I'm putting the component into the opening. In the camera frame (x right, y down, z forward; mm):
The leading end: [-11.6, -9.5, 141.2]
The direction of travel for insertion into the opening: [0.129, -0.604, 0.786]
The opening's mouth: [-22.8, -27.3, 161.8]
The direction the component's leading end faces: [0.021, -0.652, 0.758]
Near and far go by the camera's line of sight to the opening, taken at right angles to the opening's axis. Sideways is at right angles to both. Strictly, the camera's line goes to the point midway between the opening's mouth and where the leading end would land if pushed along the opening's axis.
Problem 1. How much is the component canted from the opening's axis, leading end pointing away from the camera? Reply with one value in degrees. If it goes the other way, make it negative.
0
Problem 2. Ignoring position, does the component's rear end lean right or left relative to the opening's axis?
right
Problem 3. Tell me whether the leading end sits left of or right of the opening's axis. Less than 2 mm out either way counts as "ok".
right
